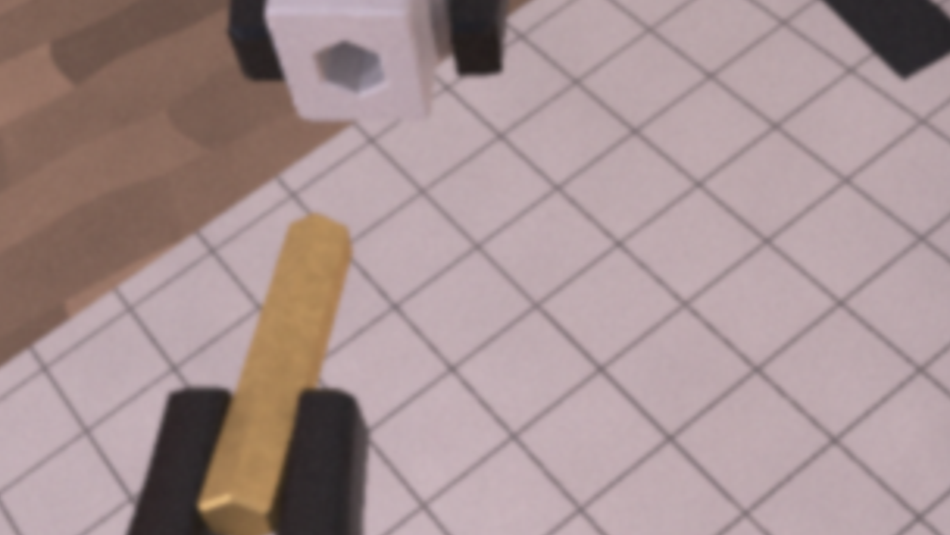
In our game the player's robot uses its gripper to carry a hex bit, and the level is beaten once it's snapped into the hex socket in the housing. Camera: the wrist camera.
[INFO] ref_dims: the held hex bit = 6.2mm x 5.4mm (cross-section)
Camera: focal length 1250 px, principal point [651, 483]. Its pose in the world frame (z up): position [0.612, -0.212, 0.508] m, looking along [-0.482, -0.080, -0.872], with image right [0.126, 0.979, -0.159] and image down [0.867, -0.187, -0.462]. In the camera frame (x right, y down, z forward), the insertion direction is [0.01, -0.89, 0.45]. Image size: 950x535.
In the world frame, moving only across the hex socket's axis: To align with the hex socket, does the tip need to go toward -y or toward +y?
+y
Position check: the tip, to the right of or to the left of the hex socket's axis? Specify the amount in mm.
Left, 0.3 mm
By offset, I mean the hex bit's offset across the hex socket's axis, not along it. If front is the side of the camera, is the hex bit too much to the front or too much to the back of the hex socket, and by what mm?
Too much to the back, 3.2 mm.
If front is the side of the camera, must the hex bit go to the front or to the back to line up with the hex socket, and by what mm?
To the front, 3.2 mm.
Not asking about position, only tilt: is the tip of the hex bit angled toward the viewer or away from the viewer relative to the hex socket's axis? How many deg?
Away, 11°
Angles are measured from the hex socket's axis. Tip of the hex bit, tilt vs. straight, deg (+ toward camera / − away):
-11°
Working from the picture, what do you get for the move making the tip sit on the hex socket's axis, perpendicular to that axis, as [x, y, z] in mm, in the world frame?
[0.3, 1.7, 2.7]
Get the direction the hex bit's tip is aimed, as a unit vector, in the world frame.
[-0.97, 0.13, -0.19]
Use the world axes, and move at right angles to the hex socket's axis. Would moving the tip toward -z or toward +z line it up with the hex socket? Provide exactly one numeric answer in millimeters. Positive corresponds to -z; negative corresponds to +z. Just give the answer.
-2.7
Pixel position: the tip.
[322, 235]
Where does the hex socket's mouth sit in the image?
[351, 70]
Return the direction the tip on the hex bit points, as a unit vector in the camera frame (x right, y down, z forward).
[0.03, -0.78, 0.62]
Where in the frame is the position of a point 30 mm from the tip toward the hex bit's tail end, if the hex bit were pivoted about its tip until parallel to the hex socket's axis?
[275, 531]
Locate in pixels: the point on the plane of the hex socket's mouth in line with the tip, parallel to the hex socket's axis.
[344, 92]
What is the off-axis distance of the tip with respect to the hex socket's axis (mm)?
3.2 mm
